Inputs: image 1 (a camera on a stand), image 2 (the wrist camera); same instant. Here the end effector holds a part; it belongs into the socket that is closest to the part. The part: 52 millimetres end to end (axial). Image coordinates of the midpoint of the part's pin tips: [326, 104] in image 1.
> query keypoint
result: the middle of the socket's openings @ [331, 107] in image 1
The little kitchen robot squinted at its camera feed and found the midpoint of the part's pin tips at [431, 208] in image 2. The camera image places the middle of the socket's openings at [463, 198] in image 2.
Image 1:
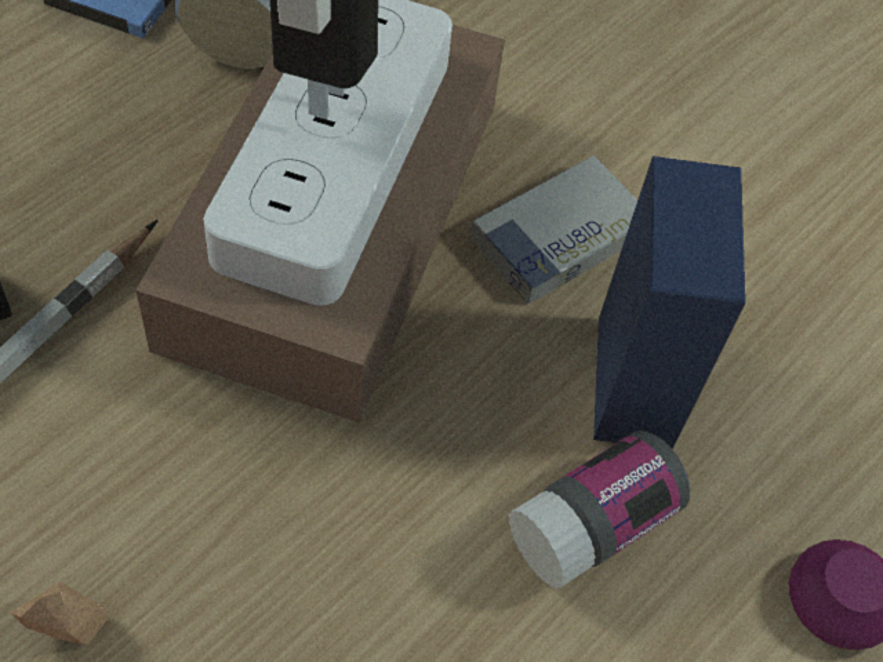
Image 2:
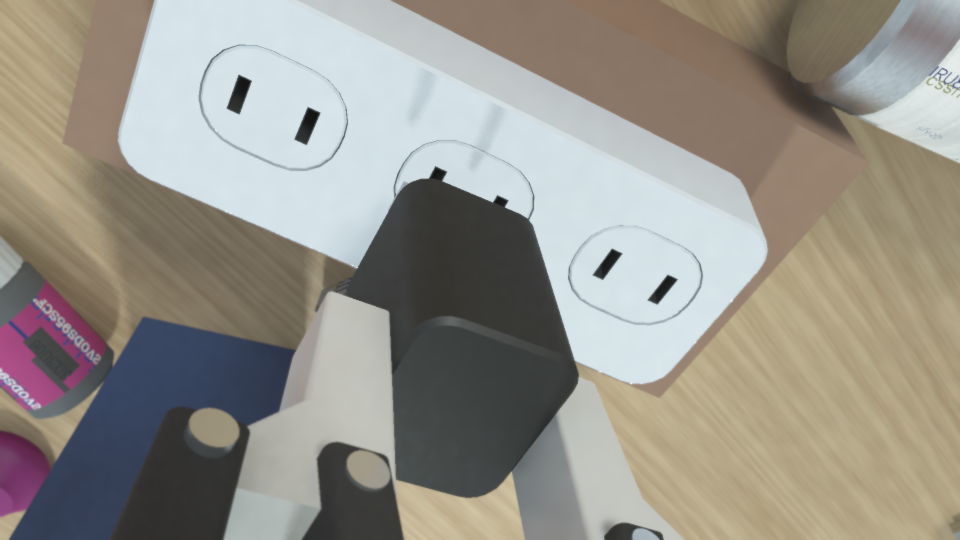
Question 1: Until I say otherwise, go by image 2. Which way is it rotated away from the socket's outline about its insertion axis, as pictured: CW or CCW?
CW

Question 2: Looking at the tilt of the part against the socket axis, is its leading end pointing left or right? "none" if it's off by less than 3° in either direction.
left

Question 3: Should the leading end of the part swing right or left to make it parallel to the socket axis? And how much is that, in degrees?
right, 9.4°

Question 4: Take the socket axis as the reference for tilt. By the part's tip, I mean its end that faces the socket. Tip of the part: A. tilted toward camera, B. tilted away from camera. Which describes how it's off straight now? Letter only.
B

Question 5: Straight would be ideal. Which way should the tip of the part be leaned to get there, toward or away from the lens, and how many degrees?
Toward the lens, 1.6°
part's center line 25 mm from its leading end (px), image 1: [325, 39]
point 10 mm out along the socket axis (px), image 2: [460, 227]
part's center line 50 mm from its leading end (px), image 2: [458, 407]
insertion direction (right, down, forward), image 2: [0.05, -0.58, 0.81]
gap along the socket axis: 7 mm
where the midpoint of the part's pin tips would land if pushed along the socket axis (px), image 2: [435, 188]
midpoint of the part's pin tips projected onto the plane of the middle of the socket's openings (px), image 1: [326, 120]

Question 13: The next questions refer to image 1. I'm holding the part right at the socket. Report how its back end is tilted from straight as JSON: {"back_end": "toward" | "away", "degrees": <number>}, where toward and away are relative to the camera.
{"back_end": "away", "degrees": 9.5}
